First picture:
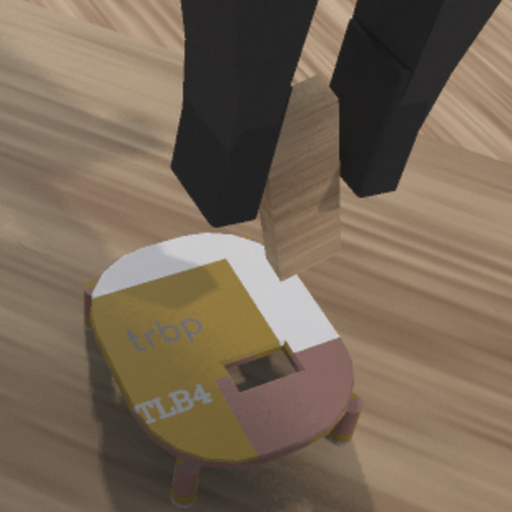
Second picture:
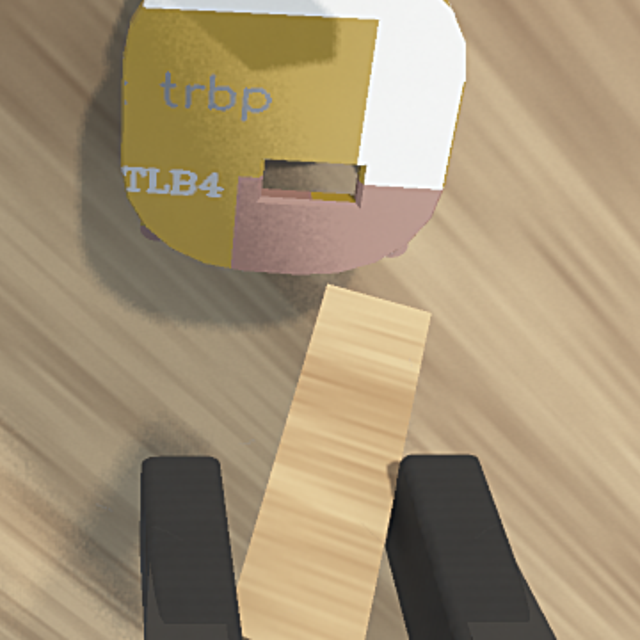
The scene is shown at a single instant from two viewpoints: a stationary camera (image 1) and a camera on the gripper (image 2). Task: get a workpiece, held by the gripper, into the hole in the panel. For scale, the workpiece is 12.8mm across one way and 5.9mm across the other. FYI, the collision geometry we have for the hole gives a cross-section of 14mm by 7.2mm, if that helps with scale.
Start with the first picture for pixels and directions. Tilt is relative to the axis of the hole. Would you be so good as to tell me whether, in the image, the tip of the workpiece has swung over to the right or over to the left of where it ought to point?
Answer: It has swung 9° over to the right.
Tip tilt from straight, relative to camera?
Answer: 15° away from the camera.
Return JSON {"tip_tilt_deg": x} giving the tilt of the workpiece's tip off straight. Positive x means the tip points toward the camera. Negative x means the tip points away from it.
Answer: {"tip_tilt_deg": -15}
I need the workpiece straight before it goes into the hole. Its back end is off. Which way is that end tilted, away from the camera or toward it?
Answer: Toward the camera.
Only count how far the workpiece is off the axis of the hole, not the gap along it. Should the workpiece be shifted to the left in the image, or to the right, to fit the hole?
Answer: It should be shifted to the left.
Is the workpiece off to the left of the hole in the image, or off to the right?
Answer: It's off to the right.
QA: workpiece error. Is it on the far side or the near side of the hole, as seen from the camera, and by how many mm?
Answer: Far side, 6 mm
